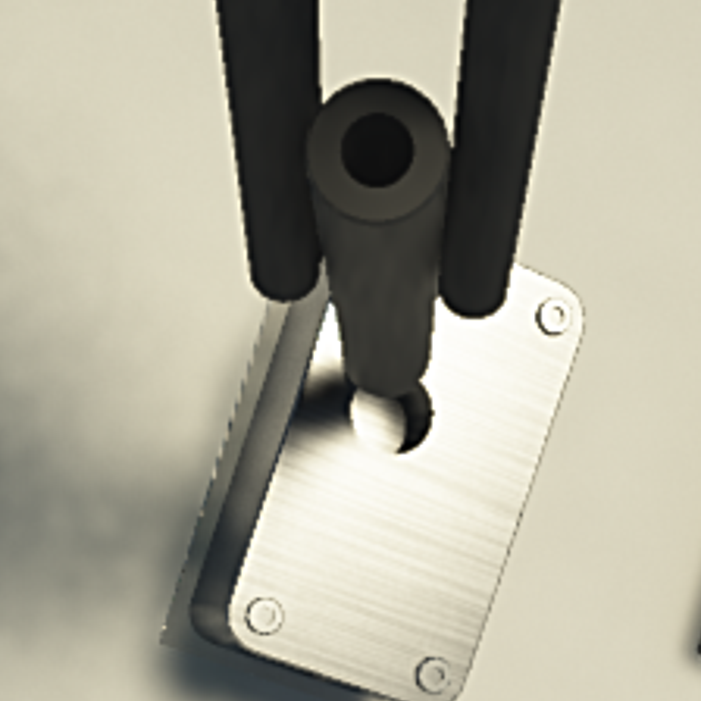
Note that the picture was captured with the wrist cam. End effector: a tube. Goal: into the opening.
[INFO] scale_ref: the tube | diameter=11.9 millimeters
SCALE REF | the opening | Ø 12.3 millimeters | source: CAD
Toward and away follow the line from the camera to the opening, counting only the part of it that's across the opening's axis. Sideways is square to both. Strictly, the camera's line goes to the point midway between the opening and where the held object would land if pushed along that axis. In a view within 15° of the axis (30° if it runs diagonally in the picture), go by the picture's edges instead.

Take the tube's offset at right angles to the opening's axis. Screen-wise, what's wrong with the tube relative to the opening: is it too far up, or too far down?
It's too far up on the screen.

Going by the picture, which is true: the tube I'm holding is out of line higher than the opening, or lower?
higher

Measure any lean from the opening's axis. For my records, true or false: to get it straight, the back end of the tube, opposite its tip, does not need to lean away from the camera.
False

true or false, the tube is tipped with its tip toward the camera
false

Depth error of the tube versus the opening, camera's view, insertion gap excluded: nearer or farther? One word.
nearer

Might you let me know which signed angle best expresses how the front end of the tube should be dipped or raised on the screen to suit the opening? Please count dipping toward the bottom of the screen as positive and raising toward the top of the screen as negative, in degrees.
-10°

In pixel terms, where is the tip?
[387, 352]

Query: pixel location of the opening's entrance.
[393, 412]

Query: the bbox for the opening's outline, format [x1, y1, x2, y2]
[352, 368, 434, 455]

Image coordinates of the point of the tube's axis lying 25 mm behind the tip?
[384, 302]

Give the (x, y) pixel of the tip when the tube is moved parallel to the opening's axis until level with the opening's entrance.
[358, 370]

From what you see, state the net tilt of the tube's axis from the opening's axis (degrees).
16
